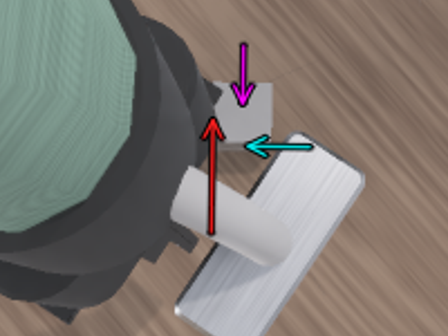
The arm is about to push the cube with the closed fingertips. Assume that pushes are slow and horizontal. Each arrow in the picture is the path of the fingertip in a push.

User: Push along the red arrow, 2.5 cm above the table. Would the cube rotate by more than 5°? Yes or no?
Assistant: Yes
